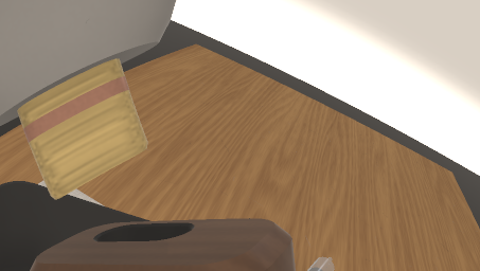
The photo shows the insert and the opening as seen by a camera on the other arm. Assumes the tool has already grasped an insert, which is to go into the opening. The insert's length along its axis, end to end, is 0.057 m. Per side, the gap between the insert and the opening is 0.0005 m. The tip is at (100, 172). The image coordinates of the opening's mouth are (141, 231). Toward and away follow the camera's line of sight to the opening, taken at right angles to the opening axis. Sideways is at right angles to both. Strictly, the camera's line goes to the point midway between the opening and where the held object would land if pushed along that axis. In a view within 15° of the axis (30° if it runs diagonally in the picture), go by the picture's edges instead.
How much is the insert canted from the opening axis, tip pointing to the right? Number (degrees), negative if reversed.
17
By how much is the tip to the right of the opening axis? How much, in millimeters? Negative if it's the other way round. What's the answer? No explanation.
-6
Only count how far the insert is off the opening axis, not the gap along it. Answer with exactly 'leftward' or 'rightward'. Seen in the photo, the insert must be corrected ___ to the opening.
rightward
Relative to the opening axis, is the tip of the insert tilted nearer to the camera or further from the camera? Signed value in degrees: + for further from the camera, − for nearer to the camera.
0
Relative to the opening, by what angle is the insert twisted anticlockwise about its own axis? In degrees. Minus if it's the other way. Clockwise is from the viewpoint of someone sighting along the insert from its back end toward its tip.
40
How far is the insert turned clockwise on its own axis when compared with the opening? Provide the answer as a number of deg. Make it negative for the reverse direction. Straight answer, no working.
-40
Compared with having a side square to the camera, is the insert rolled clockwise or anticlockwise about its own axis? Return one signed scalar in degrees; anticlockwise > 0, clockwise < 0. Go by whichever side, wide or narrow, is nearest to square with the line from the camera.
-4
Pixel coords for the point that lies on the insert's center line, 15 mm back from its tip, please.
(68, 86)
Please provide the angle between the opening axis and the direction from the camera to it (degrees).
77
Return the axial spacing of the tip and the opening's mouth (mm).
11
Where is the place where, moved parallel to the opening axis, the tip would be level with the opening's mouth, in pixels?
(111, 239)
